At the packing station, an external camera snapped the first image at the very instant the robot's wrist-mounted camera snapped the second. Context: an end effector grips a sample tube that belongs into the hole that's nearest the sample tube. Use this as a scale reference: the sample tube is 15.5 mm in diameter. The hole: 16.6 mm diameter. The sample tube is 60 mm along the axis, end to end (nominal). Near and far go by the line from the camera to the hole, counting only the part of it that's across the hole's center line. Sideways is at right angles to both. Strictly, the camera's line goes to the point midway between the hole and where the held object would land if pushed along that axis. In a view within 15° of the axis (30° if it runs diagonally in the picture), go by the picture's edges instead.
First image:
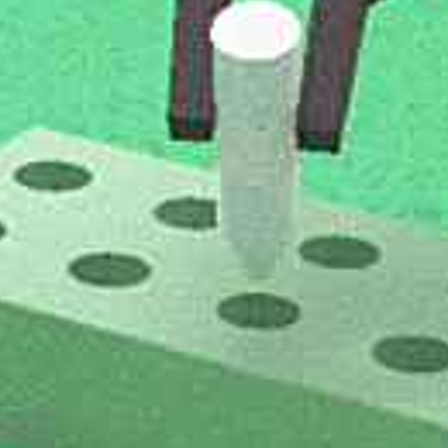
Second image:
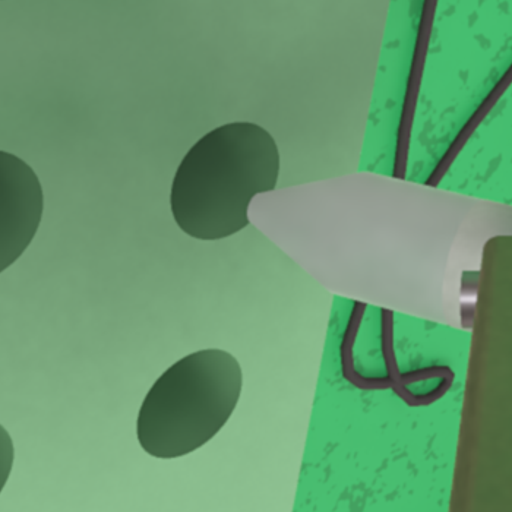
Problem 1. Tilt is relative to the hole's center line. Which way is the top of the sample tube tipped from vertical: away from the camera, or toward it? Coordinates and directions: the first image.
toward
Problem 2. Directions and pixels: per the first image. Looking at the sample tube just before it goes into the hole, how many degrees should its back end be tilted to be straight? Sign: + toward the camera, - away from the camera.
-20°
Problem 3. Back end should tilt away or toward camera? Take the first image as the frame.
away
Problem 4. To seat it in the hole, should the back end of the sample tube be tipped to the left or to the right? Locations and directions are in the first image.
right
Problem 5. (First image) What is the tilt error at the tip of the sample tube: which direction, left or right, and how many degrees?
Right, 3°
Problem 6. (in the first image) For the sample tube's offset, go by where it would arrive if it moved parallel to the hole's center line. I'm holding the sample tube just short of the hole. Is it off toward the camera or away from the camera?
It's off away from the camera.
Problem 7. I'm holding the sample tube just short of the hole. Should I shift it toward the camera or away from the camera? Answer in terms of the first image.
I should shift it toward the camera.
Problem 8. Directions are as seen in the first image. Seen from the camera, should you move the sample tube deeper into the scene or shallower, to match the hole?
Shallower
